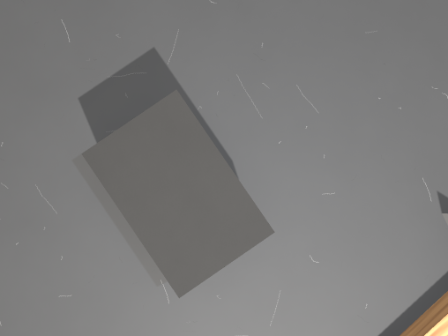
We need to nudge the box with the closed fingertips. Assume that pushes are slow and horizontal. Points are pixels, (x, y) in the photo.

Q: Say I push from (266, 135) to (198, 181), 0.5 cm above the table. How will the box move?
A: It slides along with almost no turn.

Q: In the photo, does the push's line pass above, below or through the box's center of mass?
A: Through it

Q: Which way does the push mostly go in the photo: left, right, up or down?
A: left
